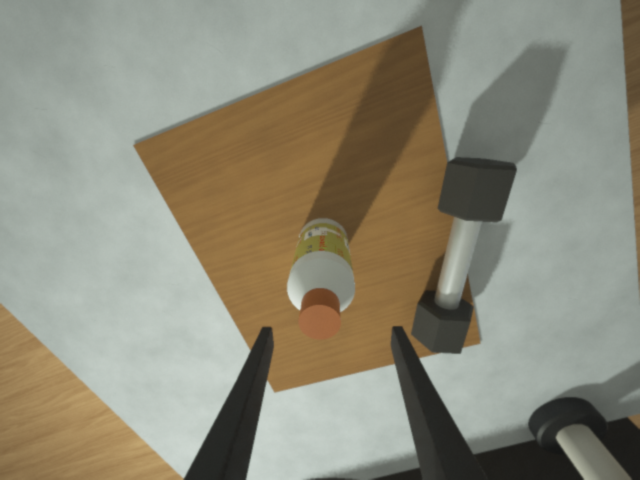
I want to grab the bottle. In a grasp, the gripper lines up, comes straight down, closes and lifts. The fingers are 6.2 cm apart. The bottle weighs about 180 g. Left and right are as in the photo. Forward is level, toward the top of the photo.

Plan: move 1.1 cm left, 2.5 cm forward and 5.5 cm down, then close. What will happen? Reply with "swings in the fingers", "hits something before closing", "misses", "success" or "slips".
misses

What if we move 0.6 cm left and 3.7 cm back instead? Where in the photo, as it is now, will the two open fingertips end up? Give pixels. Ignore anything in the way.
(267, 386) and (374, 386)

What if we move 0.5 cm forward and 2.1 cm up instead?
(264, 360) and (401, 359)

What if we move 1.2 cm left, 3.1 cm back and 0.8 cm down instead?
(258, 367) and (363, 367)

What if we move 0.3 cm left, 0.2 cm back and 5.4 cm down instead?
(282, 286) and (371, 285)

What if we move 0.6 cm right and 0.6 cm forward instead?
(283, 327) and (404, 326)

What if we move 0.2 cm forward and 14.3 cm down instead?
(298, 233) and (362, 232)

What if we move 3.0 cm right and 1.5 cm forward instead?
(330, 313) and (454, 312)
